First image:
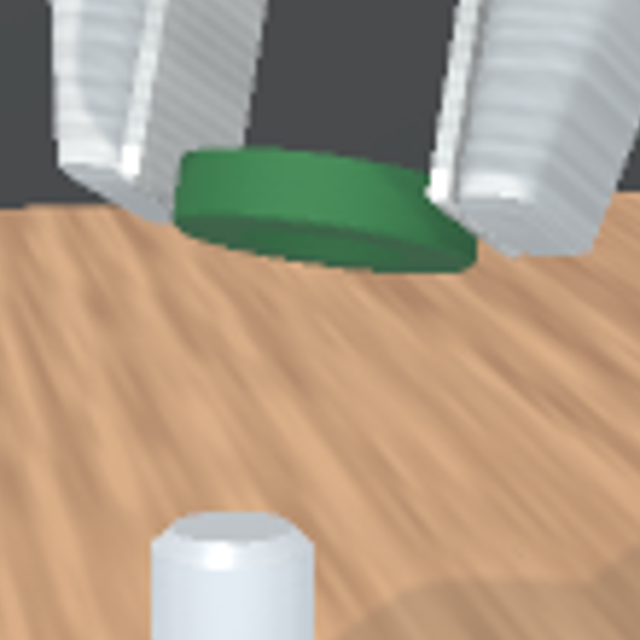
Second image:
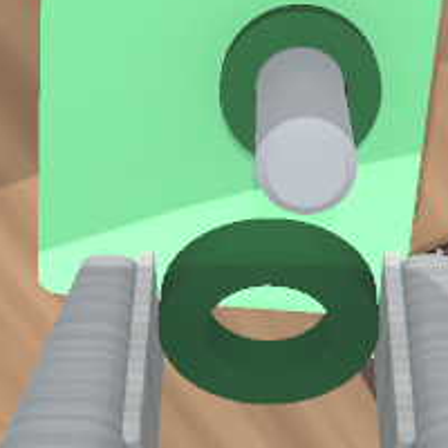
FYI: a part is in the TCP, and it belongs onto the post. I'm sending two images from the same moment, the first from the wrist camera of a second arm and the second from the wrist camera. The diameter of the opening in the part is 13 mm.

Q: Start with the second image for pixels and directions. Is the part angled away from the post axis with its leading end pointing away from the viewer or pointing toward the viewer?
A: Toward
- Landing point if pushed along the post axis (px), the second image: (268, 226)
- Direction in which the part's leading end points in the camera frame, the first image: [-0.13, 0.99, 0.00]
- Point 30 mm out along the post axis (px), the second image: (314, 275)
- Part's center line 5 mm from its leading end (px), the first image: (332, 180)
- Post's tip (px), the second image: (306, 170)
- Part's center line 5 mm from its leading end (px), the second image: (268, 331)
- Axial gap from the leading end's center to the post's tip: 20.2 mm
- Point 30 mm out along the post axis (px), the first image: (227, 121)
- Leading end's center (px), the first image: (323, 247)
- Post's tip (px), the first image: (231, 526)
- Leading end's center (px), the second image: (268, 297)
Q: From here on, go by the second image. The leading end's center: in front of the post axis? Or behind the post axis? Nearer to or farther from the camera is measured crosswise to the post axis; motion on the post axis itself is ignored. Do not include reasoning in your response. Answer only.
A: Behind
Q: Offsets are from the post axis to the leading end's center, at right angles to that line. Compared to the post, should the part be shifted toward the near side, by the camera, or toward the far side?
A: Toward the near side, 6.7 mm.
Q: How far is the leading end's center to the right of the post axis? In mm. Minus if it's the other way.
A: -4.7
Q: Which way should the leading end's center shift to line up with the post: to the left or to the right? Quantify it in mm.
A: 4.7 mm right
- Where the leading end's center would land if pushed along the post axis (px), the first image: (324, 510)
